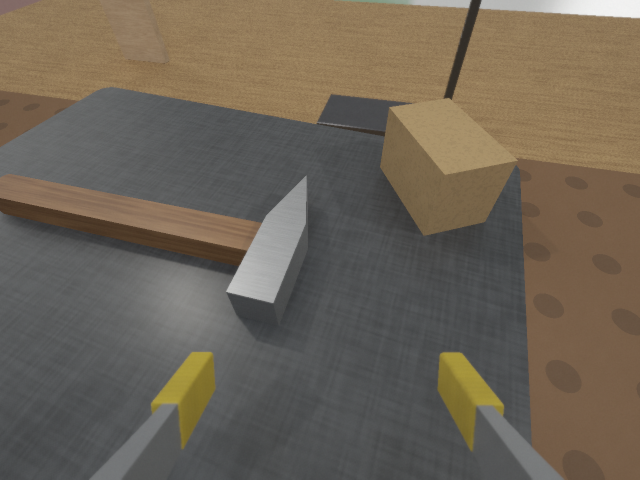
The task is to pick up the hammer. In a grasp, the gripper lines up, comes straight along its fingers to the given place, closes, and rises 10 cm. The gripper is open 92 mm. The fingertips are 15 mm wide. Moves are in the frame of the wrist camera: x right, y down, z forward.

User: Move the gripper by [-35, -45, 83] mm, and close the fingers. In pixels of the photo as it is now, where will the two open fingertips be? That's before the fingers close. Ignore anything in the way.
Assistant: [202, 254] and [339, 253]

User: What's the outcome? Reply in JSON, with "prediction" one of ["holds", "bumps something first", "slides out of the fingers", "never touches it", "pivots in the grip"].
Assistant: {"prediction": "pivots in the grip"}

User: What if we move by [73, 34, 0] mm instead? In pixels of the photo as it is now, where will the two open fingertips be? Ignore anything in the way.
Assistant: [391, 454] and [617, 456]

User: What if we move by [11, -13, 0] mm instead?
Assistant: [241, 338] and [465, 339]
